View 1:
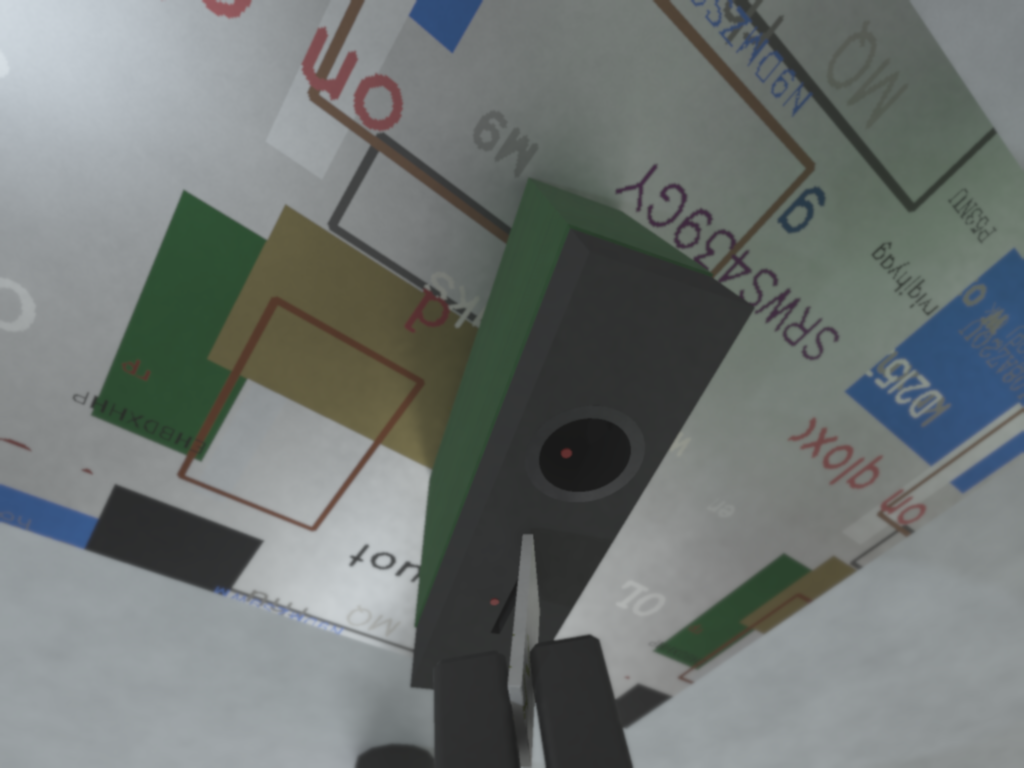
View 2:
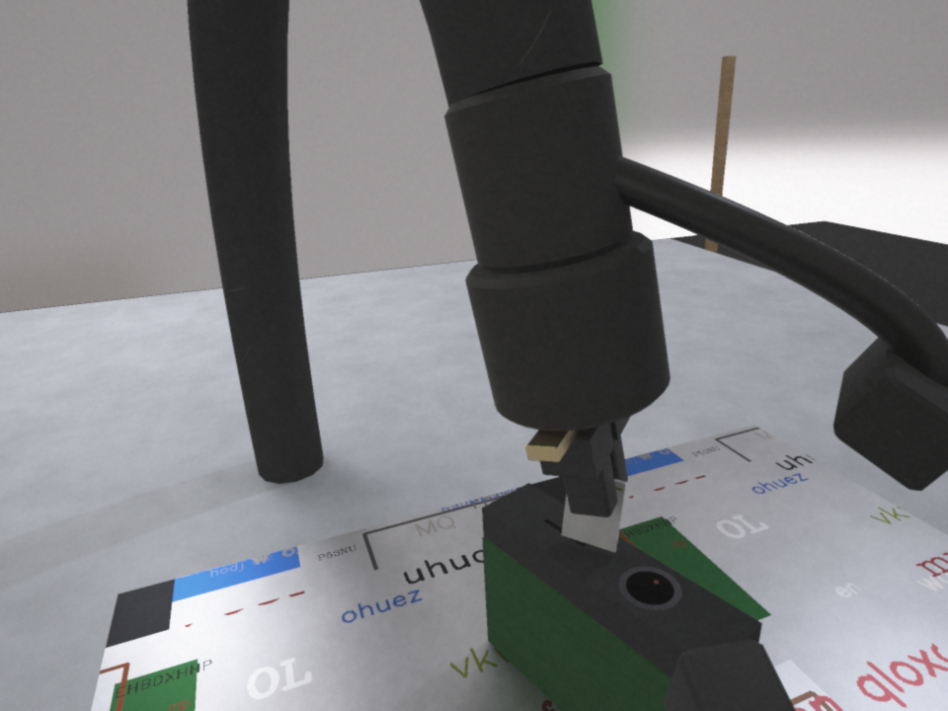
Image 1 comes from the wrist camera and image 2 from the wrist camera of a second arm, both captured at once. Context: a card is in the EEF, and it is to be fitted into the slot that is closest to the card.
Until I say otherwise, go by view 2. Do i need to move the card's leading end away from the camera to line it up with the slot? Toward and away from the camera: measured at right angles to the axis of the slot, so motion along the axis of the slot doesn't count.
yes

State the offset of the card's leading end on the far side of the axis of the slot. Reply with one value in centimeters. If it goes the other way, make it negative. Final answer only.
-0.9

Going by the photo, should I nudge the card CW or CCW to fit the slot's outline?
Nudge it 24° CW.

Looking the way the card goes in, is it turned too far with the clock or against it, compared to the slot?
Against it

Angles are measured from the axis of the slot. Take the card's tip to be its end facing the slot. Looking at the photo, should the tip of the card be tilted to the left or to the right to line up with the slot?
To the right.

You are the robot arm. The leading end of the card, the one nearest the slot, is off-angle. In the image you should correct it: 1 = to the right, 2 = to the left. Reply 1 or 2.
1

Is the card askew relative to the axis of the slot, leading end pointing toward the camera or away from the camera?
toward

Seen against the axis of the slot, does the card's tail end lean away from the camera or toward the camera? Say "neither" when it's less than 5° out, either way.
away
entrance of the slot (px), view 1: (510, 603)
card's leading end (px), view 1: (531, 573)
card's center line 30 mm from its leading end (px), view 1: (521, 717)
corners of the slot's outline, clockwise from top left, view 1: (522, 568), (532, 570), (499, 634), (490, 633)
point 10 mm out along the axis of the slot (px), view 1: (513, 642)
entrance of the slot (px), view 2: (564, 532)
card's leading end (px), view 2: (588, 542)
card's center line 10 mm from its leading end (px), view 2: (591, 522)
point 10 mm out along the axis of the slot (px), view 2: (564, 513)
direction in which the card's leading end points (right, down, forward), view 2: [-0.07, 0.97, 0.25]
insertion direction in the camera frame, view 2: [0.05, 0.93, 0.37]
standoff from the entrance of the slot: 0.3 cm
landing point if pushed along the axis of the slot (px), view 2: (588, 547)
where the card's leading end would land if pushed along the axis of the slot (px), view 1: (530, 564)

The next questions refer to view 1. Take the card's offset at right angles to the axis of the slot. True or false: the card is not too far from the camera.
True

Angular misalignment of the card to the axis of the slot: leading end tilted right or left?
right

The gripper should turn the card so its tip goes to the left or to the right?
So the tip goes to the left.

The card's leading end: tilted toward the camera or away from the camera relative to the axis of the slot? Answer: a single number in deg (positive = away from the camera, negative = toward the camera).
3
